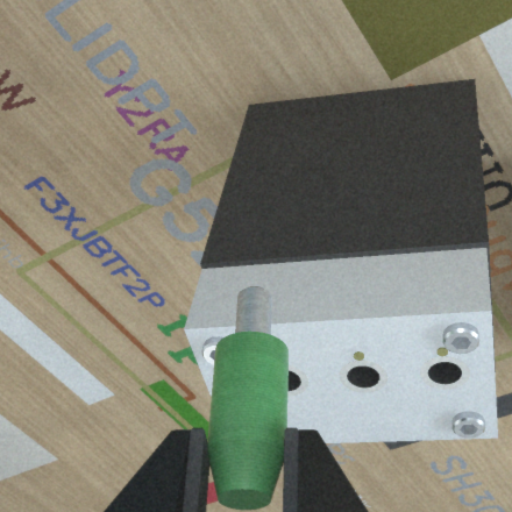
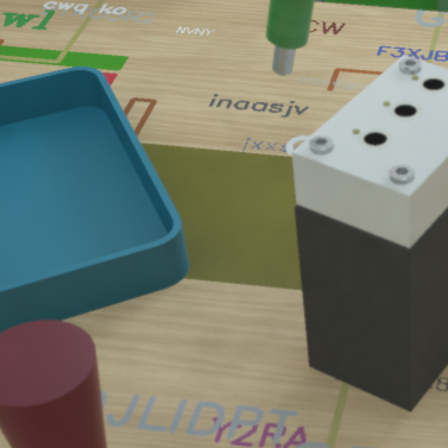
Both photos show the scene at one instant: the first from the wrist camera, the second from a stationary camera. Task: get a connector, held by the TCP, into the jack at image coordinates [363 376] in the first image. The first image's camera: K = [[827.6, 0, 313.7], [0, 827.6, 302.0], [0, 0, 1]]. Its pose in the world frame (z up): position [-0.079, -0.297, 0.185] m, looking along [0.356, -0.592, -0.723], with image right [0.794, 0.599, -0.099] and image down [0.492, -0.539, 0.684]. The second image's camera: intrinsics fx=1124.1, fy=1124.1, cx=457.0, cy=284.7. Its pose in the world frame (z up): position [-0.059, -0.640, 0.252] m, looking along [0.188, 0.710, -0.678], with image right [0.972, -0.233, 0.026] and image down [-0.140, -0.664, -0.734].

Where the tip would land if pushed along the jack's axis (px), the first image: [263, 257]
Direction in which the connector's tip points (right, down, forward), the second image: [-0.23, 0.69, 0.69]
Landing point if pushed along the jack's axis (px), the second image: [284, 99]

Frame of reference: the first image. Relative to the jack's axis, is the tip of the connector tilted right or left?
Left

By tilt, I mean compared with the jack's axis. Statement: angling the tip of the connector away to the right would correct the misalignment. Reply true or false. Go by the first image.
true

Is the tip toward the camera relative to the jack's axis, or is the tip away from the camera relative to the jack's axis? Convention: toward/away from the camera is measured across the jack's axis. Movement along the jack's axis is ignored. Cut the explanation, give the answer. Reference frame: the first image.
Toward

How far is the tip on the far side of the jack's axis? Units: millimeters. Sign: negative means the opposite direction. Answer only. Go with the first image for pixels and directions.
-26.2
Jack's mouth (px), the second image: [405, 110]
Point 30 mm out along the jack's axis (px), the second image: [404, 10]

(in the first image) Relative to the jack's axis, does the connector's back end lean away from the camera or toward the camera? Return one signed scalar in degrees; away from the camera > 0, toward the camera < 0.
9.9

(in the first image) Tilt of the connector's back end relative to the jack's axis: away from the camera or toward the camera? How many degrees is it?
Away, 9.9°
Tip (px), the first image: [255, 293]
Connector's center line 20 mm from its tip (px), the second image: [291, 6]
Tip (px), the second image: [281, 71]

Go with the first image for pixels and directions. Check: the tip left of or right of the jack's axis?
Left

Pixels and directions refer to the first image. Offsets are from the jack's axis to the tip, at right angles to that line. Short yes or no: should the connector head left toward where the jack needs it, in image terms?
No

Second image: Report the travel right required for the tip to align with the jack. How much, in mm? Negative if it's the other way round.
32.4
